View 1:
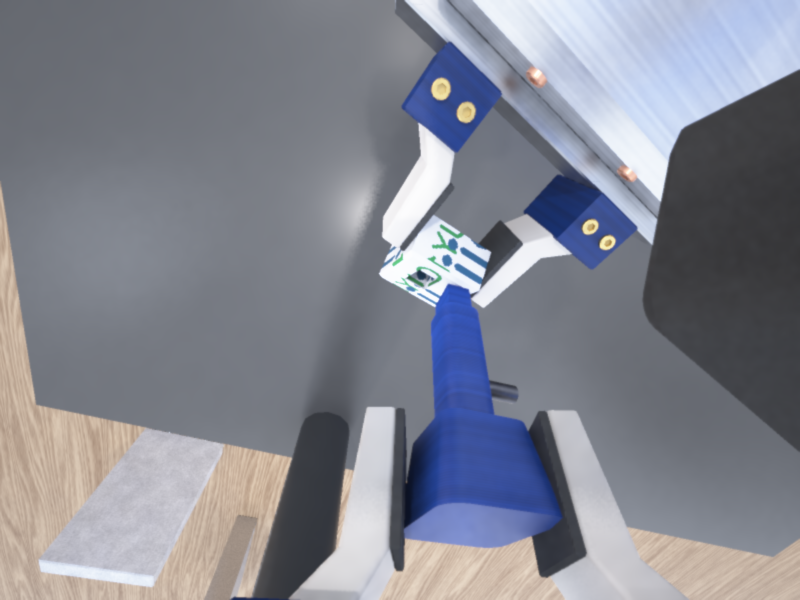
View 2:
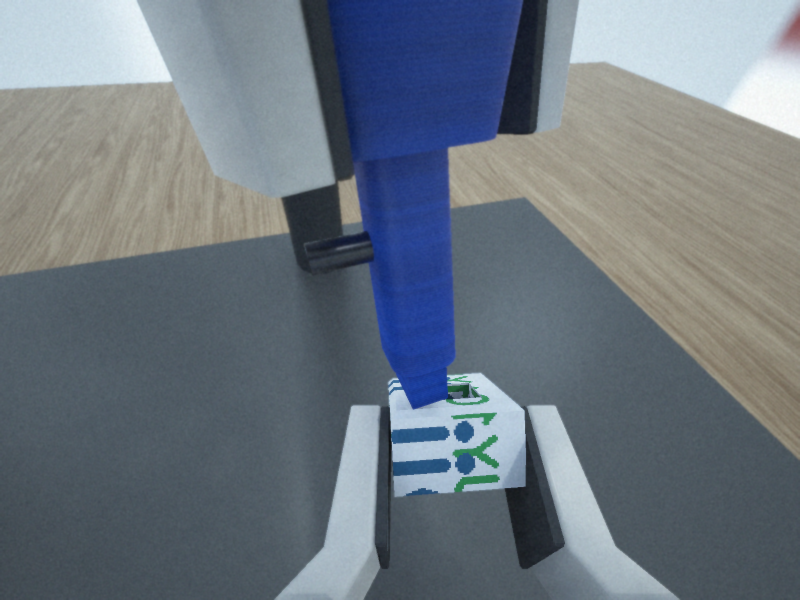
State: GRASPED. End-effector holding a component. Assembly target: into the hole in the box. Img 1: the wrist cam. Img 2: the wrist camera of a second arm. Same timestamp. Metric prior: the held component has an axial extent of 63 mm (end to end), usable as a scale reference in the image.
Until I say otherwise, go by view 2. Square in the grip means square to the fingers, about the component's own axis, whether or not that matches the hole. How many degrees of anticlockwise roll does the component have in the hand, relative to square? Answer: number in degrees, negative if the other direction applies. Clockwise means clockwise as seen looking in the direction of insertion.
-20
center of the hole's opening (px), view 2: (456, 390)
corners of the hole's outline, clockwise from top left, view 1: (404, 278), (419, 269), (440, 281), (423, 289)
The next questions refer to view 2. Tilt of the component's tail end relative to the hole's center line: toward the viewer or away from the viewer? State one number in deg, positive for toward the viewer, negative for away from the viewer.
29
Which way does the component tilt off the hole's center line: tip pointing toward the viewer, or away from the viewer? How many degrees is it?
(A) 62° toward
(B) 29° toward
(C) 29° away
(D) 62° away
C
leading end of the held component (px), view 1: (451, 296)
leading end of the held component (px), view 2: (420, 387)
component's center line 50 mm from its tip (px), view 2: (392, 97)
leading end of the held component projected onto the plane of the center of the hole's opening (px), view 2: (421, 404)
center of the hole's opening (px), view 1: (421, 280)
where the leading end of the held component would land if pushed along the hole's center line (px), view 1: (454, 287)
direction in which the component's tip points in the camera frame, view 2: [0.10, 0.86, 0.51]
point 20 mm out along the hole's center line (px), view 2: (453, 300)
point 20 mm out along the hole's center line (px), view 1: (400, 334)
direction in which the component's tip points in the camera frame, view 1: [0.04, -0.70, 0.71]
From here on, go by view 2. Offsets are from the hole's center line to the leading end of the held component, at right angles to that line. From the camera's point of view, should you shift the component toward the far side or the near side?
The far side
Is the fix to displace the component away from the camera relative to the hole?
Yes
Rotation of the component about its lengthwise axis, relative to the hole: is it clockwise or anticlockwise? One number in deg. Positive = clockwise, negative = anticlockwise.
-13
